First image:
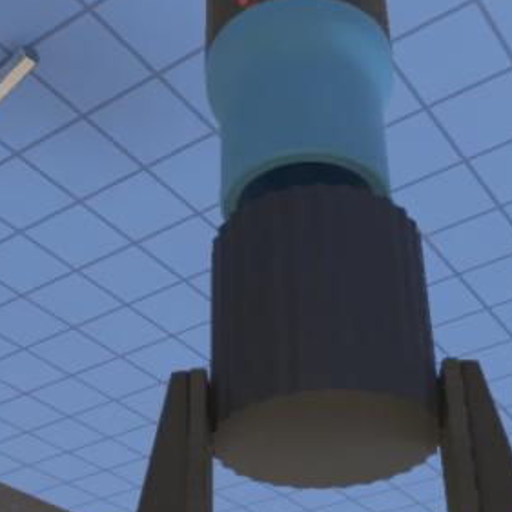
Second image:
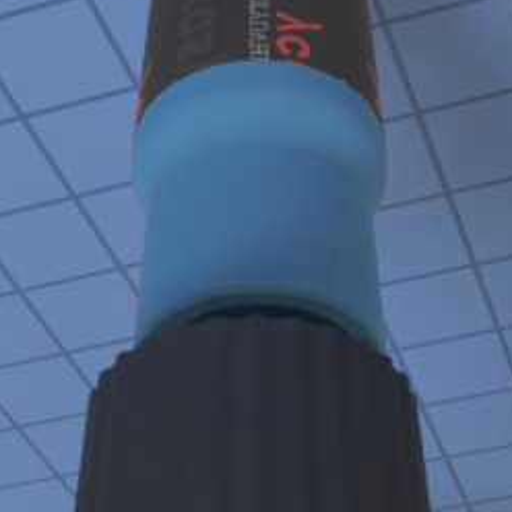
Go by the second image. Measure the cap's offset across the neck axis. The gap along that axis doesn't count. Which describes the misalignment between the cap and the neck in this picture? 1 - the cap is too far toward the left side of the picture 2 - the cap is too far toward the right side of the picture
1
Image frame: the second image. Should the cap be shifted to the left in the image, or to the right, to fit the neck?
It should be shifted to the right.
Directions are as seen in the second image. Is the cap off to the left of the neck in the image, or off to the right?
It's off to the left.
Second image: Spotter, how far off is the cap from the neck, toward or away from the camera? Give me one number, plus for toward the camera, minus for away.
+2.3 mm
